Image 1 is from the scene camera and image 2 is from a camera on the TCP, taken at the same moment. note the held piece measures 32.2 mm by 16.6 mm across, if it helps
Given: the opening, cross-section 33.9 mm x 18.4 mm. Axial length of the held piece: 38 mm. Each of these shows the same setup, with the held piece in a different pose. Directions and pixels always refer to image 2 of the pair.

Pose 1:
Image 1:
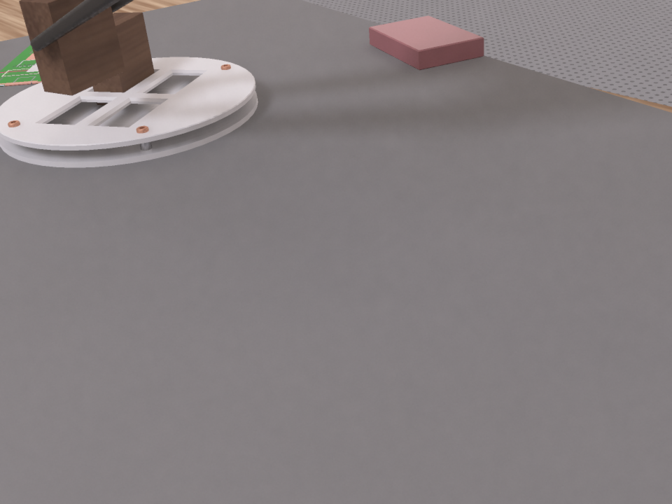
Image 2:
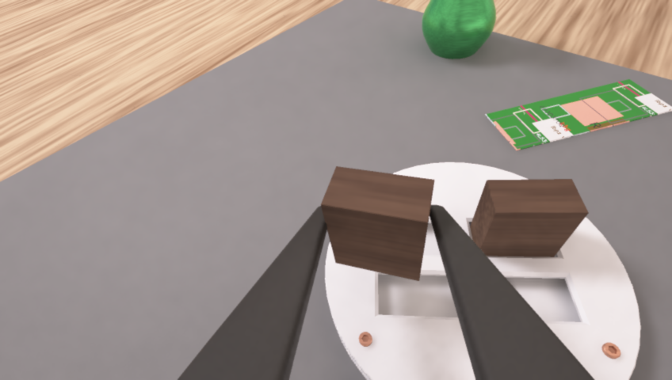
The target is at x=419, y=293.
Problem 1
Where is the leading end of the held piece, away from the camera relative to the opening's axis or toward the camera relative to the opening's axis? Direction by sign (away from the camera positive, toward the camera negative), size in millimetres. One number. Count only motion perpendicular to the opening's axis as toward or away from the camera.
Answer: +5

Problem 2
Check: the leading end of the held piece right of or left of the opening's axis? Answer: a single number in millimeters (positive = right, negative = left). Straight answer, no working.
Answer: -17

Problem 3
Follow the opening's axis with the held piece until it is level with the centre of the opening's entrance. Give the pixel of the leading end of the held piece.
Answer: x=380, y=275

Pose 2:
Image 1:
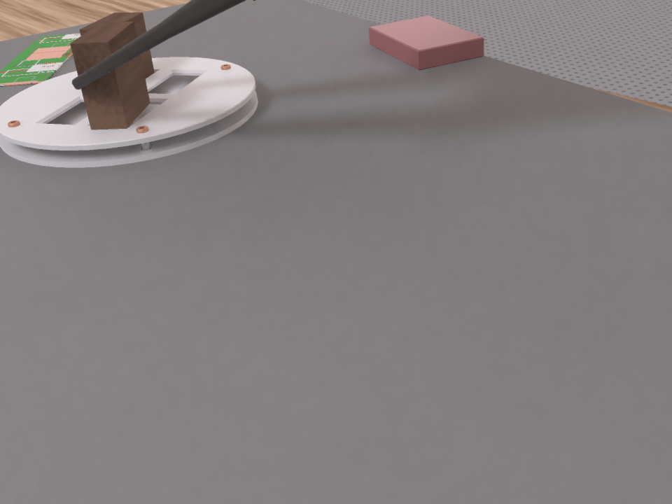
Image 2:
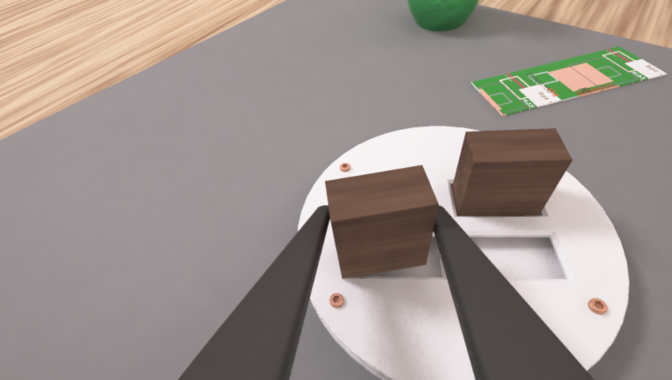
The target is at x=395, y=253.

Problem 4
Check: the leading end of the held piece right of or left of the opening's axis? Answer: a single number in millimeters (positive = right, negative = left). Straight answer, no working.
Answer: -6

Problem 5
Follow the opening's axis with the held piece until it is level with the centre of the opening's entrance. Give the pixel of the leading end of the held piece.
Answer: x=379, y=253
